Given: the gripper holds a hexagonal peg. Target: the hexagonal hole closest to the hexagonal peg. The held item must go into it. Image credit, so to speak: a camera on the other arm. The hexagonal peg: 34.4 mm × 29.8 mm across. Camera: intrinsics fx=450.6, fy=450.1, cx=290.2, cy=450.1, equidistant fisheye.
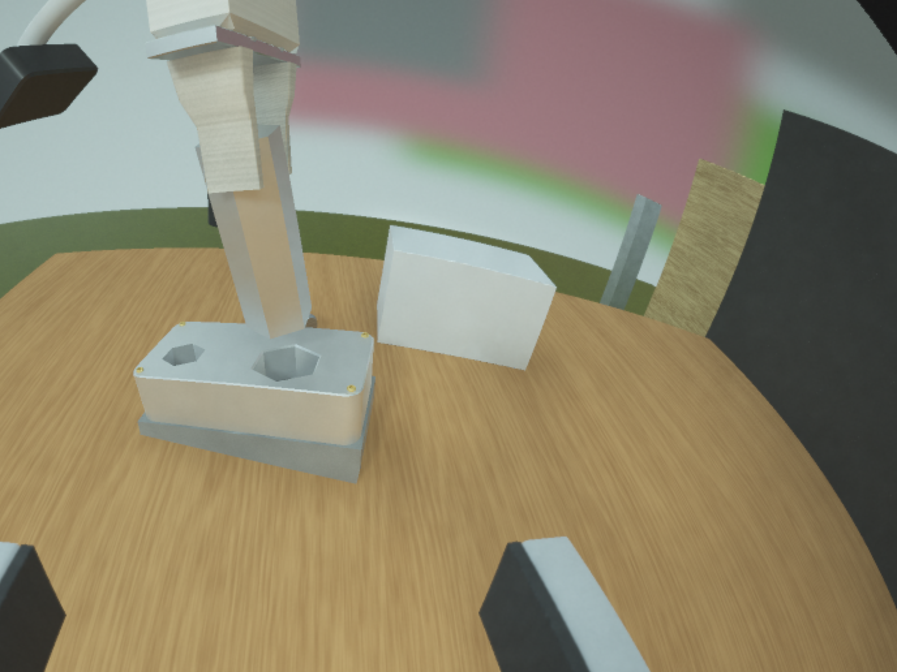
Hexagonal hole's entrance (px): (286, 361)
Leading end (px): (279, 317)
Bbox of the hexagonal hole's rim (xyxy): [254, 345, 318, 379]
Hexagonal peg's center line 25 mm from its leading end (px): (270, 276)
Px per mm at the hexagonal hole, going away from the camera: 1.0
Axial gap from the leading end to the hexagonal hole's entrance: 25 mm
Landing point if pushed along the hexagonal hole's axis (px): (282, 359)
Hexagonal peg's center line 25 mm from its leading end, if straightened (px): (276, 271)

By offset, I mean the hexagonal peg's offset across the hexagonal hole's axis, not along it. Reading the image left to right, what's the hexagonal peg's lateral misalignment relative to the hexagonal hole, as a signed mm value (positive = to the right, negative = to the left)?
-2 mm

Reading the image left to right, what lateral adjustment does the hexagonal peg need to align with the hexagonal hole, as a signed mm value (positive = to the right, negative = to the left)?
+2 mm

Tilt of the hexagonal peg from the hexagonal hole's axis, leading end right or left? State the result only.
Right

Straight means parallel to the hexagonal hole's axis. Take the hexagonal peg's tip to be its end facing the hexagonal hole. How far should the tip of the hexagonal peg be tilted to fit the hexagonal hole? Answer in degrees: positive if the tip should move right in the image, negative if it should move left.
-6.5°

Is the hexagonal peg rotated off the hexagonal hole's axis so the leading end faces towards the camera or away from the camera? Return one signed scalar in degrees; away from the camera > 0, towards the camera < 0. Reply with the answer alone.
11.4

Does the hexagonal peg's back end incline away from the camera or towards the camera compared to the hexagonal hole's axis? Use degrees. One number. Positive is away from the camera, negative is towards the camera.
-11.4

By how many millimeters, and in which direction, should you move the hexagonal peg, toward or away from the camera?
2 mm toward the camera

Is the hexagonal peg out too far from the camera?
Yes
